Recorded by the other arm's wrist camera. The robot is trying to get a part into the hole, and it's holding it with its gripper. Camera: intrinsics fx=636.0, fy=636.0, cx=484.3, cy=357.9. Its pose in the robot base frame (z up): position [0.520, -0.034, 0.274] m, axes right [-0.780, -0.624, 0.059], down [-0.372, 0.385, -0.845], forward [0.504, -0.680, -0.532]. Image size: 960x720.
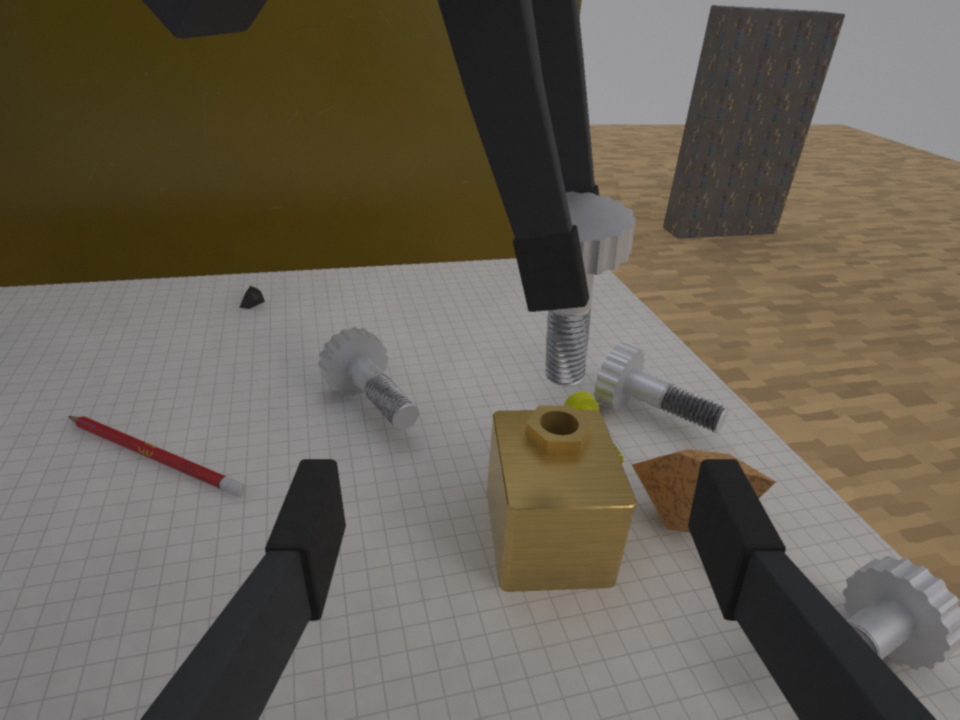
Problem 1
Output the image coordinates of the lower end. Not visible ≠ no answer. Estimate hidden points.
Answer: (564, 374)
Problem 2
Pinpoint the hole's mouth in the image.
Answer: (559, 422)
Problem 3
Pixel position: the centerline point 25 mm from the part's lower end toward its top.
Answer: (567, 332)
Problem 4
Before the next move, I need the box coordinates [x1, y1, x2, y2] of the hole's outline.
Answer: [539, 410, 578, 435]
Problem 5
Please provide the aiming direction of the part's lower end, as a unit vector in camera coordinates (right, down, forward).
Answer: [0.02, 0.79, 0.61]
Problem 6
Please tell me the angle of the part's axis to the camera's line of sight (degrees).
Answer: 51
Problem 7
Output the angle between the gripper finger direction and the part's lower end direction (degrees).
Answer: 16
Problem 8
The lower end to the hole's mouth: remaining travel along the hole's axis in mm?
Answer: 36.7 mm
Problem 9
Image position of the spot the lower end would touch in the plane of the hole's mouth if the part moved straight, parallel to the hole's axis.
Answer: (556, 433)
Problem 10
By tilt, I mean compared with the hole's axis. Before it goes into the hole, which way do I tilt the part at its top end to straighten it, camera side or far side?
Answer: Far side
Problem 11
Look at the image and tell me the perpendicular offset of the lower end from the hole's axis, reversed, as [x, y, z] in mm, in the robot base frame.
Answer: [3.5, -8.5, 0.0]
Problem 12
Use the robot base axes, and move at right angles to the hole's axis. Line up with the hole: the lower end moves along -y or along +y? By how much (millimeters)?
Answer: 8.5 mm -y
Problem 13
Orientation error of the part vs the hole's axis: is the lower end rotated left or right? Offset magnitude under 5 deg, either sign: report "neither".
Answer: neither
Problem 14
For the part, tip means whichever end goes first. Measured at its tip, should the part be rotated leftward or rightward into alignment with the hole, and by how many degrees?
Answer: Leftward, 4°
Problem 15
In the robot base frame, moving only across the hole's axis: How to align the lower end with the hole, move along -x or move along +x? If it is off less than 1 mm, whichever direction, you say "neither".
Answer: +x
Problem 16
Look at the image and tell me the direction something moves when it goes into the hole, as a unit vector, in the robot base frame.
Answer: [0.00, 0.00, -1.00]
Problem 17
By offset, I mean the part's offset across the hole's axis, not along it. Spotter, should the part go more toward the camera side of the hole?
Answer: No
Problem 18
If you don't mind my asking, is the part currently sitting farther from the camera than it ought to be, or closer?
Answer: closer
